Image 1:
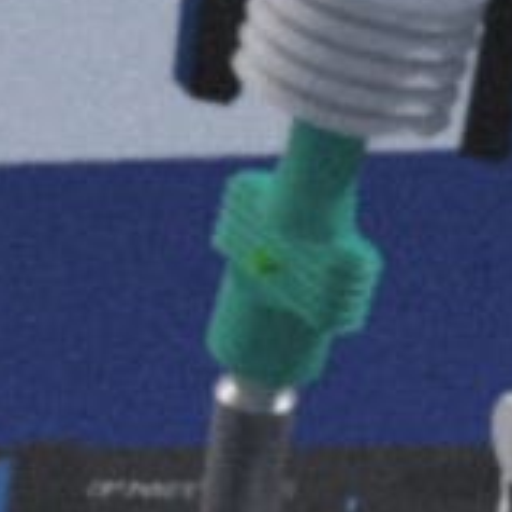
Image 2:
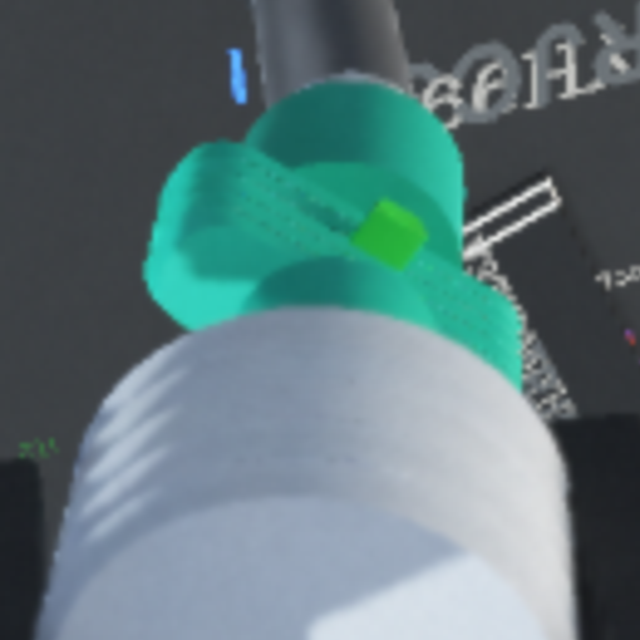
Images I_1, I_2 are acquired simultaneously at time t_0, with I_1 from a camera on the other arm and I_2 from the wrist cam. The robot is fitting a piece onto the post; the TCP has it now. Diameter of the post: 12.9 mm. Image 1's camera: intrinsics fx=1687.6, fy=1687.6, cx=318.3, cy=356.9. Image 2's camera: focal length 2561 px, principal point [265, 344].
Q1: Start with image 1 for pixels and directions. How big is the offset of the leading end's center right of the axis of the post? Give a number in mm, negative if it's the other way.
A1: 0.4
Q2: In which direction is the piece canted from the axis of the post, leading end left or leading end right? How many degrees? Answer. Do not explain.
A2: left, 7°
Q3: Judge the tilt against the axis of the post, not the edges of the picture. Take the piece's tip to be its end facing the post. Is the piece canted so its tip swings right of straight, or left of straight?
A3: Left
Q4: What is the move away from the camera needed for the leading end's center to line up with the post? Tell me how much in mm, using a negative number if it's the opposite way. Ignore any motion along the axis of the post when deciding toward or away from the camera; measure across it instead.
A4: 0.1
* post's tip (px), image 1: [257, 381]
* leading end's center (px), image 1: [264, 354]
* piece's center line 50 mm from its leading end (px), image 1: [348, 70]
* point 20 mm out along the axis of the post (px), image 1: [273, 272]
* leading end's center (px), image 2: [349, 182]
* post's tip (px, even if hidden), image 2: [349, 153]
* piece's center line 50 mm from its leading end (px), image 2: [317, 545]
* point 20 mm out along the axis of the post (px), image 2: [371, 270]
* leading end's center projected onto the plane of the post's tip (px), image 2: [344, 153]
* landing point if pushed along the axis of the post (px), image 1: [260, 381]
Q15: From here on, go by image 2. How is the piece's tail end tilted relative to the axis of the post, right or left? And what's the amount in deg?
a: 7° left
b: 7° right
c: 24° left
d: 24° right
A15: a
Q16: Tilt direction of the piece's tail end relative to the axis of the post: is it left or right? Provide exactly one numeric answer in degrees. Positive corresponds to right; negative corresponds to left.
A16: -7
